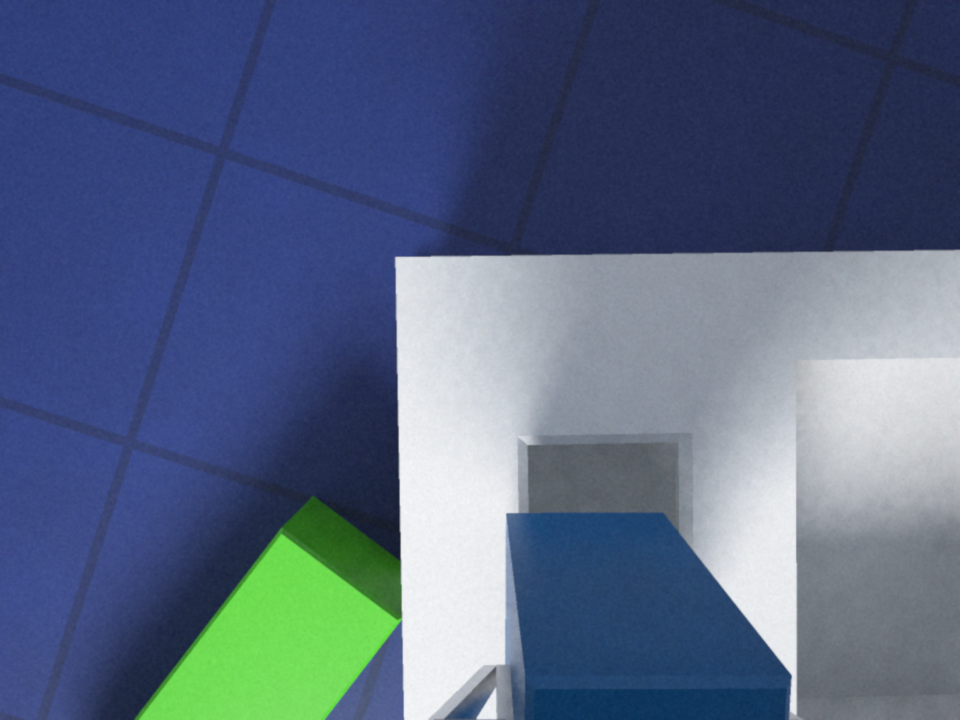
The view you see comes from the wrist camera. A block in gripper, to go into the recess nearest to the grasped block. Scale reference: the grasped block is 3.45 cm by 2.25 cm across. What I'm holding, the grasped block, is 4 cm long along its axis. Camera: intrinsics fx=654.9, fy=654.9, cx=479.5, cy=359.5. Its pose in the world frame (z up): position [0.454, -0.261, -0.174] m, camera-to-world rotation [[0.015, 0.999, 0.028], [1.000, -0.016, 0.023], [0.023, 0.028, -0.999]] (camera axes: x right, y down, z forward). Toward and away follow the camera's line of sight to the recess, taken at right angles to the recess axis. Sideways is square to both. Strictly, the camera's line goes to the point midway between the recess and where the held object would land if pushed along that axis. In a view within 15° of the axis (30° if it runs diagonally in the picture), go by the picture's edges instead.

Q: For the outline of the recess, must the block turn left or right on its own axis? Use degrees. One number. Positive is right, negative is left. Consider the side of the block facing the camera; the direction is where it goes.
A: -1

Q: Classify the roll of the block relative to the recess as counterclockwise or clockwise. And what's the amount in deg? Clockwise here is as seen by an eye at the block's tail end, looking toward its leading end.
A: 1° clockwise

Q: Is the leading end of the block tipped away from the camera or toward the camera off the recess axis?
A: toward

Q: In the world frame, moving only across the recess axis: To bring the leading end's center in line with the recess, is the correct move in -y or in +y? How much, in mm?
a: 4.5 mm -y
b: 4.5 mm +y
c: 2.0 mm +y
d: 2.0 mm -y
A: b

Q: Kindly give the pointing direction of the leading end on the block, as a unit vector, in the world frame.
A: [-0.10, 0.02, -1.00]

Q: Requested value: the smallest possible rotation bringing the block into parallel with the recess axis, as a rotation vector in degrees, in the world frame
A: [-1, -5, 0]

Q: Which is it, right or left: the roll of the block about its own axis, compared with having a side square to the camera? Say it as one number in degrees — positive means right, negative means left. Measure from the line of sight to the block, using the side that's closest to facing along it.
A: 17

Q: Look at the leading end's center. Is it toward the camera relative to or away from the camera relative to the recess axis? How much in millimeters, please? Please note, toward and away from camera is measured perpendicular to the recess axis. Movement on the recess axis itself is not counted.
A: 5.3 mm away

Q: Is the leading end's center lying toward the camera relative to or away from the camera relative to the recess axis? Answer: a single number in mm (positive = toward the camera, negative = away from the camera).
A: -5.3

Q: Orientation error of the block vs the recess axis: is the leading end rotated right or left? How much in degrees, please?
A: 4° right
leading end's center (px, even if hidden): (581, 624)
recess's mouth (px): (606, 561)
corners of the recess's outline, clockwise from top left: (528, 446), (681, 443), (683, 673), (531, 677)
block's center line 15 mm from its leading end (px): (600, 687)
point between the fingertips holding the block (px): (599, 675)
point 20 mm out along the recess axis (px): (642, 616)
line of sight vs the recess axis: 22°
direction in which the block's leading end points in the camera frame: [0.00, -0.12, 0.99]
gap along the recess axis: 3.1 mm
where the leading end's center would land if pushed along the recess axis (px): (577, 615)
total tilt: 6°
